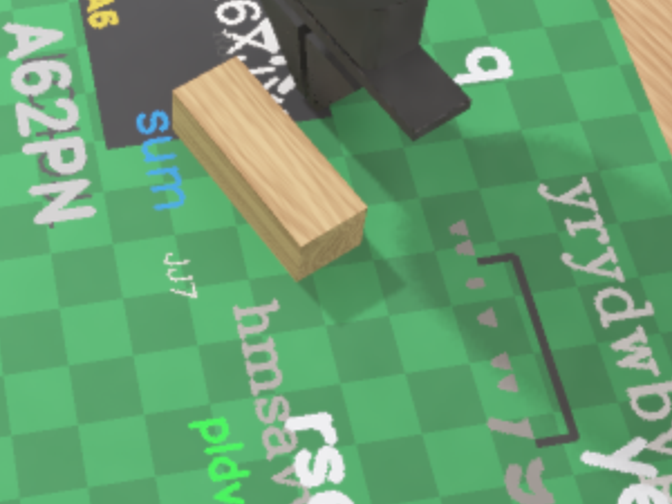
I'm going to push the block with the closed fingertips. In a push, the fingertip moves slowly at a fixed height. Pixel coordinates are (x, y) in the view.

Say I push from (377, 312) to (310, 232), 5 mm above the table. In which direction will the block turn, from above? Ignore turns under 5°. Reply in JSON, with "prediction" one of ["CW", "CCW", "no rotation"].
{"prediction": "no rotation"}
